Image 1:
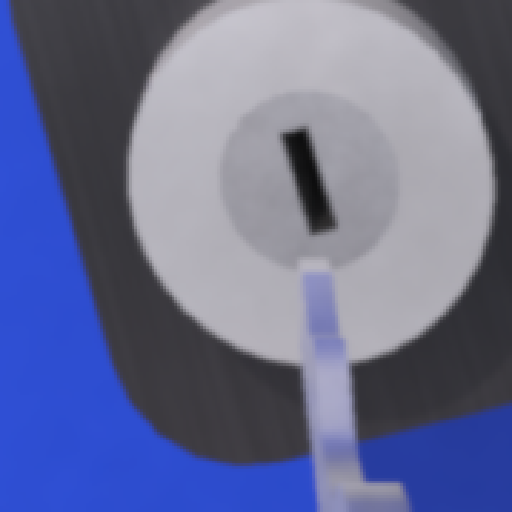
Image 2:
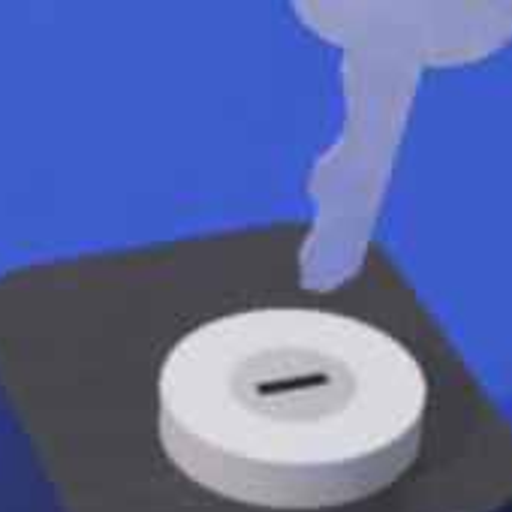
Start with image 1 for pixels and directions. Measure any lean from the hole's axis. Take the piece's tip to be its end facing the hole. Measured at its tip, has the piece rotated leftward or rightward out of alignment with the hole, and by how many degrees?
Leftward, 6°

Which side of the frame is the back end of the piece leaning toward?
Right

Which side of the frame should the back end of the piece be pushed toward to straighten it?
Left

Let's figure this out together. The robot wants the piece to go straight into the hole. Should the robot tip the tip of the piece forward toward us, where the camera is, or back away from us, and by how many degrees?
Back away from us, 12 degrees.

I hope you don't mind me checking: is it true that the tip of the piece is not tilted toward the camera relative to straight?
No

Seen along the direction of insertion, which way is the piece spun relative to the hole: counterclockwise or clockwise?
It's spun clockwise.

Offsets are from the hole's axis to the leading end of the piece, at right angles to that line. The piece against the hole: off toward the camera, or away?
away

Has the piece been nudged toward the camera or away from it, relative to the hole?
Away from it
